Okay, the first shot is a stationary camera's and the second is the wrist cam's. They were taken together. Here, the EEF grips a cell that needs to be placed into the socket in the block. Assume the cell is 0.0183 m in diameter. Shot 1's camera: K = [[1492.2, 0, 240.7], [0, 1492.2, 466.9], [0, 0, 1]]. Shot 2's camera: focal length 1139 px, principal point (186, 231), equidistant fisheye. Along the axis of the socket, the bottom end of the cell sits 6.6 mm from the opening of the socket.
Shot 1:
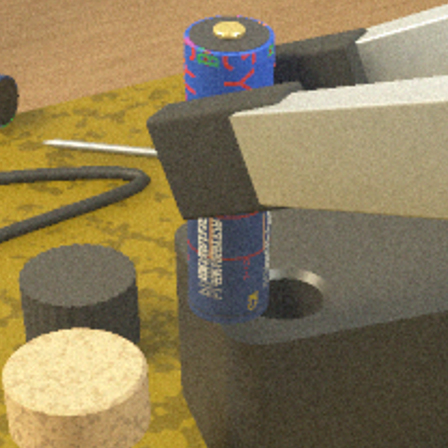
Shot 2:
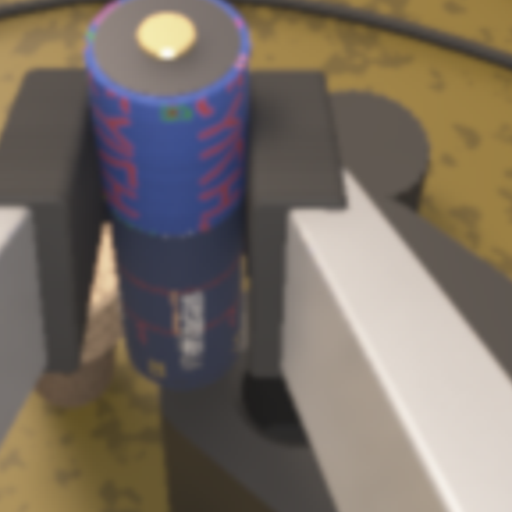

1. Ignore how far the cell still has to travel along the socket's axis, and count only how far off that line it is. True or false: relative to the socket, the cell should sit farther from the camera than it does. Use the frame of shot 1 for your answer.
True
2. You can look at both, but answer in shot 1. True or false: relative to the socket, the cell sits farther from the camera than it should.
False
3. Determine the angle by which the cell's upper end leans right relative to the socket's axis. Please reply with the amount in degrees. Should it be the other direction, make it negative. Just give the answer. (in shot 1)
1
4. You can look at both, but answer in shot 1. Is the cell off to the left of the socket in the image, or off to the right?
It's off to the left.
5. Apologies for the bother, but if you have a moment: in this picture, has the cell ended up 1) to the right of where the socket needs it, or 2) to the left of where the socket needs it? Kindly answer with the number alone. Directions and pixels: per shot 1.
2
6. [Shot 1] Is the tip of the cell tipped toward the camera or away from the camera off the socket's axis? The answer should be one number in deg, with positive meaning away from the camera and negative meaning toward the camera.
1
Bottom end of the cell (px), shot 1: (228, 302)
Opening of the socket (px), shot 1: (284, 293)
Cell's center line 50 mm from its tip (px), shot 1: (229, 102)
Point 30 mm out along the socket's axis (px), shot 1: (285, 181)
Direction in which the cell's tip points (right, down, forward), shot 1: [-0.01, 0.76, 0.65]
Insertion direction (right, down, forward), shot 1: [0.01, 0.77, 0.64]
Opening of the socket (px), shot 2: (300, 385)
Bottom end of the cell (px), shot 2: (183, 338)
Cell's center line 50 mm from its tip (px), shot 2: (171, 129)
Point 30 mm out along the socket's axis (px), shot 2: (313, 278)
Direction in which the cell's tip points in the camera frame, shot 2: [0.03, 0.58, 0.82]
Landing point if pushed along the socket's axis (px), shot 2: (184, 360)
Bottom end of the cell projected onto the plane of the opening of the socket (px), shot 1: (228, 326)
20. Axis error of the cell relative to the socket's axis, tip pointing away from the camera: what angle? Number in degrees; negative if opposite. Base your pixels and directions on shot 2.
1
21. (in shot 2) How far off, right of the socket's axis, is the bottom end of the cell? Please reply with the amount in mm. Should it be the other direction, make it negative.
-19
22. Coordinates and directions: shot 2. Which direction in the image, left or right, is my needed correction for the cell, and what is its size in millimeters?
Right, 19 mm
